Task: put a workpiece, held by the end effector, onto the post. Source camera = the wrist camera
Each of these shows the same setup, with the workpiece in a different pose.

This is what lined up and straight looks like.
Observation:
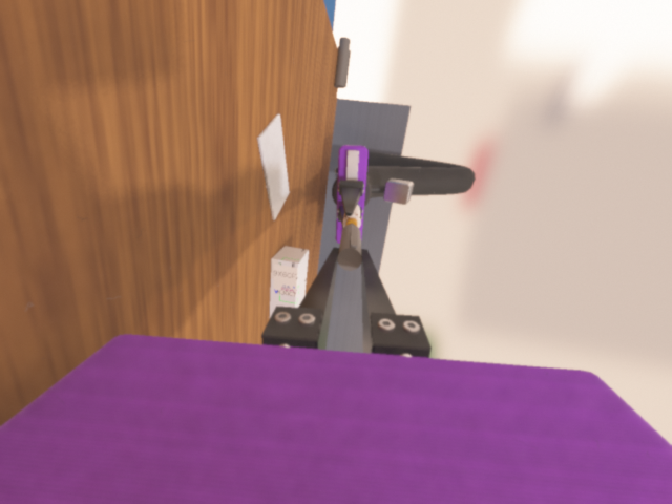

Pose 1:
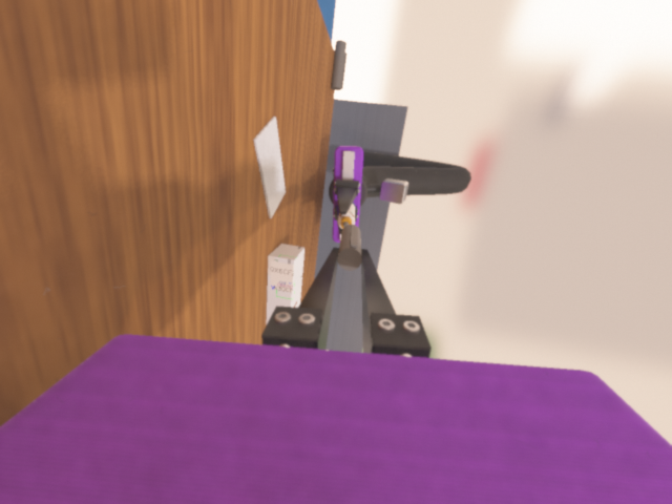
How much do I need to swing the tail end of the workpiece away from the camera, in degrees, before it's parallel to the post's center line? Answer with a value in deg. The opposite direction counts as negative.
0.0

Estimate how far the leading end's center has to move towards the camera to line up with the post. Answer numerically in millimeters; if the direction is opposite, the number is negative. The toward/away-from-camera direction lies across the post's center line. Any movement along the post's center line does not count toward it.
-1.2

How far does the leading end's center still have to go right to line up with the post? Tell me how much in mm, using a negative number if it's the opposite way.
-5.6

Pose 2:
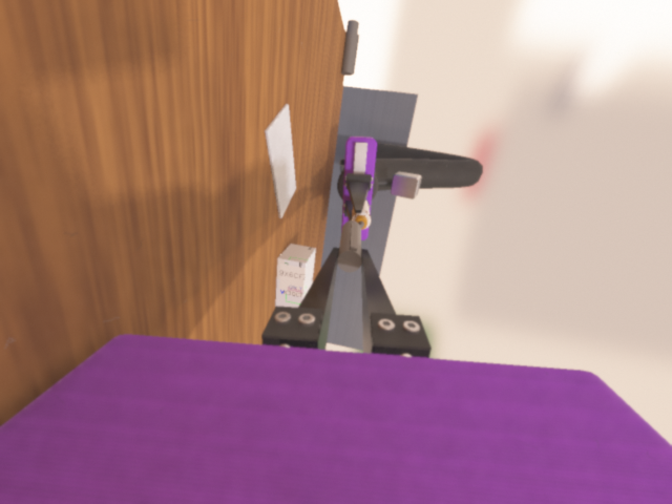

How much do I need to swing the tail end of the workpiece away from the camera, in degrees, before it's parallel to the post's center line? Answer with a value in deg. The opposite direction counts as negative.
-2.9

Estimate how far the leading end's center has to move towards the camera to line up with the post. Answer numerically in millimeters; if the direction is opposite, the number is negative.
0.7

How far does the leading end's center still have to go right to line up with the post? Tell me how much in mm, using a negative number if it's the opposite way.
8.5

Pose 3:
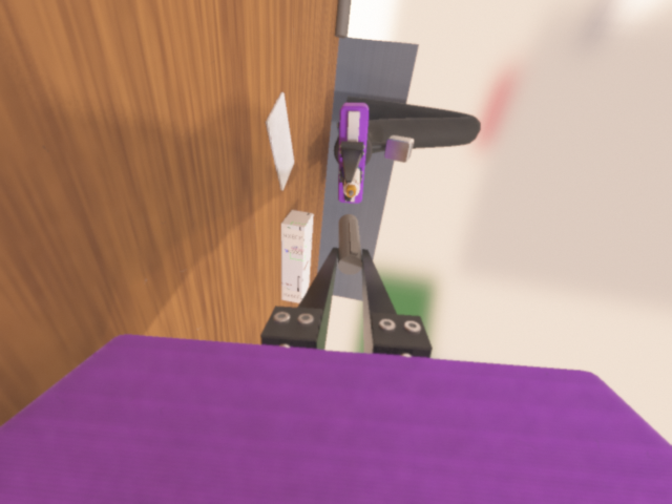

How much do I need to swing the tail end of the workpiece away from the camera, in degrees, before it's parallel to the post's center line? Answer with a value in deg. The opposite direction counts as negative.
-2.6

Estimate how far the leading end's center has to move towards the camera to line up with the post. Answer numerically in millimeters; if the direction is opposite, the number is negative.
1.5

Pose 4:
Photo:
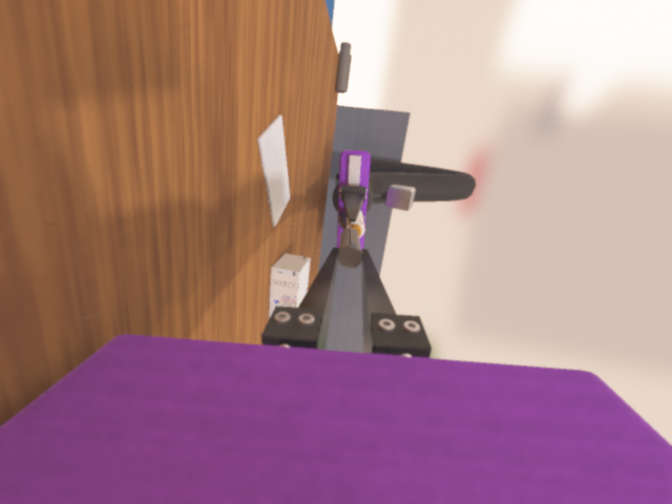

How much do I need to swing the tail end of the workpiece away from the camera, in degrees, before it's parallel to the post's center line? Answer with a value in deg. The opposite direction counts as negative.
3.2

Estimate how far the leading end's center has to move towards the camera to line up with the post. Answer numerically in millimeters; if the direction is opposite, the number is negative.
1.0

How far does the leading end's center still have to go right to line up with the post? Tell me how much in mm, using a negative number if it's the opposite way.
5.1

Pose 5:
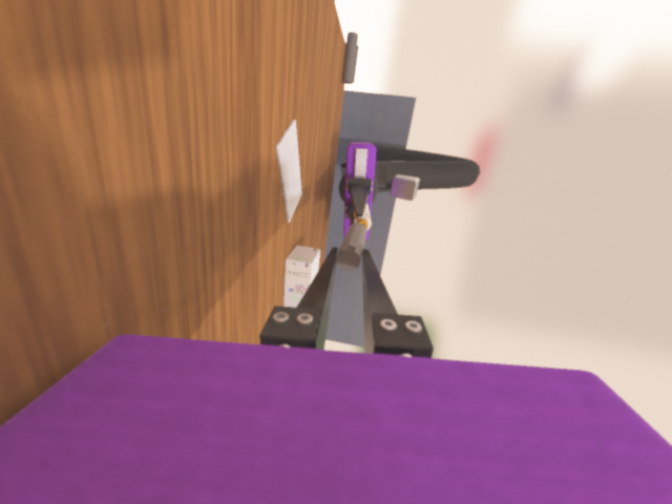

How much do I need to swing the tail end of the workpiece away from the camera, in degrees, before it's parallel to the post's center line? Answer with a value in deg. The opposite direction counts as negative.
0.7

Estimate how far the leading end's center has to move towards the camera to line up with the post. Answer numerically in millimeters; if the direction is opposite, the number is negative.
-5.4

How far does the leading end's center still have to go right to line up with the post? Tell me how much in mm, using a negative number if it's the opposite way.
4.8

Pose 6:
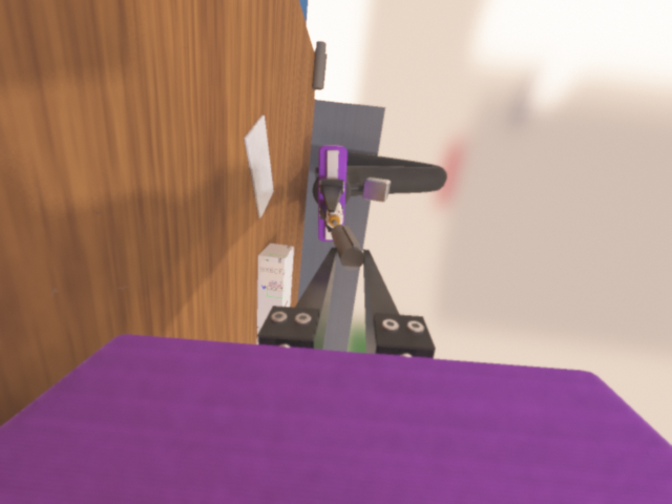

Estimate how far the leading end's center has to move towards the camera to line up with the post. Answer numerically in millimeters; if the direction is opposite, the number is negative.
0.4

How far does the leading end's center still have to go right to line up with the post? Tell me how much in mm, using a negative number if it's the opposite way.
-4.5

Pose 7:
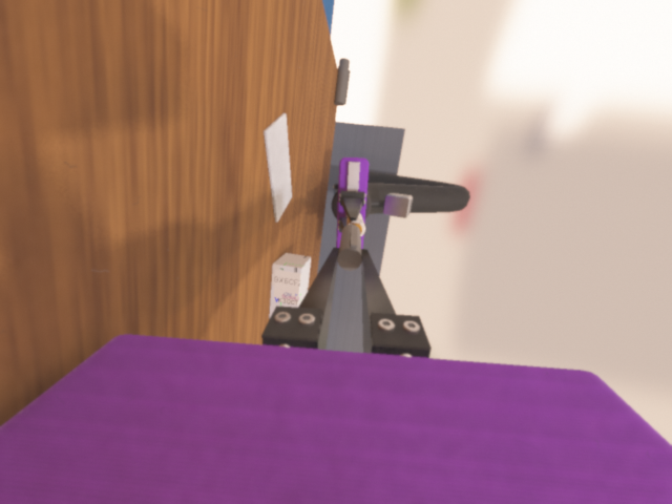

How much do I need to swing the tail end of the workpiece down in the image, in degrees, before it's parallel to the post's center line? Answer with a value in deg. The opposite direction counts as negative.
-5.4

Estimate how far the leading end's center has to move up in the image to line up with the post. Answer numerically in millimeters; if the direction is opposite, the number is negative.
-0.6

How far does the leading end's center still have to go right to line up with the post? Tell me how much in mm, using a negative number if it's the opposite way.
4.7
